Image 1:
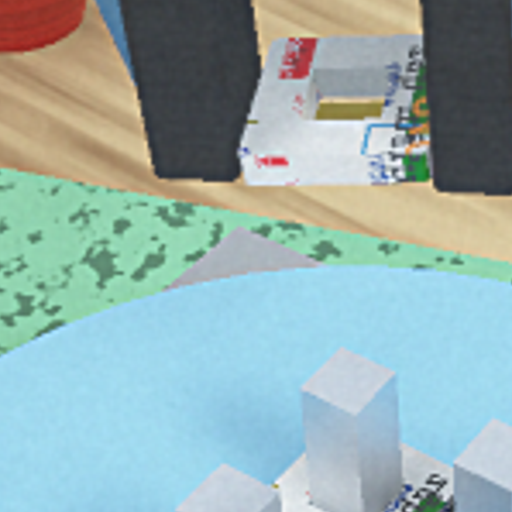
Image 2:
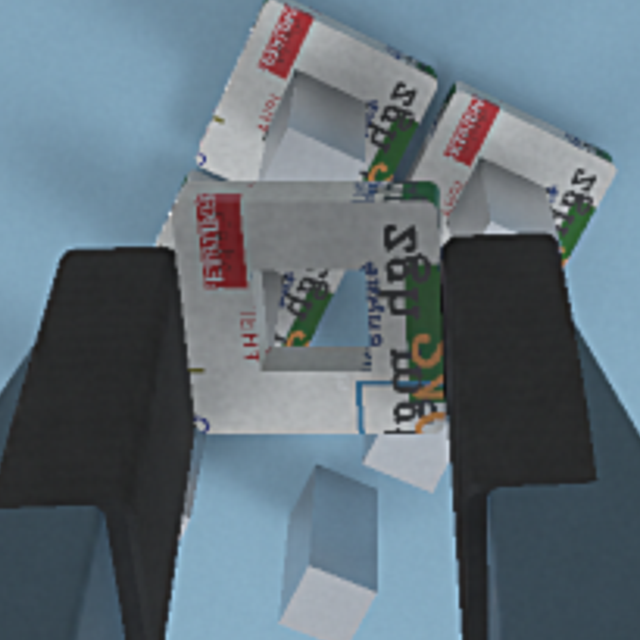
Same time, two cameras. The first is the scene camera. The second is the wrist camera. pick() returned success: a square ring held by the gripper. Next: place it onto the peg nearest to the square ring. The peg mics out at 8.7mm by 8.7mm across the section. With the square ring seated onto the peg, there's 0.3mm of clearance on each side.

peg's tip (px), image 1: (348, 380)
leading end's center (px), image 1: (352, 123)
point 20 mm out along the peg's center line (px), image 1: (338, 261)
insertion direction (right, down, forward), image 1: [-0.01, 0.82, 0.58]
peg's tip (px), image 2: (309, 181)
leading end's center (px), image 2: (318, 297)
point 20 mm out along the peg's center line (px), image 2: (301, 249)
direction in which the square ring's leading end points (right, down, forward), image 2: [0.01, -0.50, 0.86]
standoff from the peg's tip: 38.9 mm
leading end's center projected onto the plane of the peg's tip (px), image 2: (330, 156)
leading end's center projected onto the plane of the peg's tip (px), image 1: (369, 366)

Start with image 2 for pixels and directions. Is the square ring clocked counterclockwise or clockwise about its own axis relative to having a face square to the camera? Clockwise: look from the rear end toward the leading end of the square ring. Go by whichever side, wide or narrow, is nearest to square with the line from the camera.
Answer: counterclockwise

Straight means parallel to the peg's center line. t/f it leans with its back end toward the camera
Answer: false

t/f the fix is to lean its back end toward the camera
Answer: true

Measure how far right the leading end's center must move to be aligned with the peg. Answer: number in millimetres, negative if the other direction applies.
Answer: -1.9

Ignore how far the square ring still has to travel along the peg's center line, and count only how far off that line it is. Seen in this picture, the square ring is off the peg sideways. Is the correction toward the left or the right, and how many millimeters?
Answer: Toward the left, 1.9 mm

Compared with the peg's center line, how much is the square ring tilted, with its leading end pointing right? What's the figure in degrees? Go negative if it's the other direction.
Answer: 5

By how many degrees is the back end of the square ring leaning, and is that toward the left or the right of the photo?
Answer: 5°, toward the left.

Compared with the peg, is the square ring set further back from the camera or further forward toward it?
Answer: Further forward

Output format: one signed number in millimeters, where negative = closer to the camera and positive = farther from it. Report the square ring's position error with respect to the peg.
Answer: -3.0

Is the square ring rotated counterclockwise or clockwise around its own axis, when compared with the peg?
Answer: counterclockwise

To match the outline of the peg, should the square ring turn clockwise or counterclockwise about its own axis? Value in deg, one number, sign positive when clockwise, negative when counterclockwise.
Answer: 28

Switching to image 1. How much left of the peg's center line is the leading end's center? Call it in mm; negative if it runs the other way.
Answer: -2.9
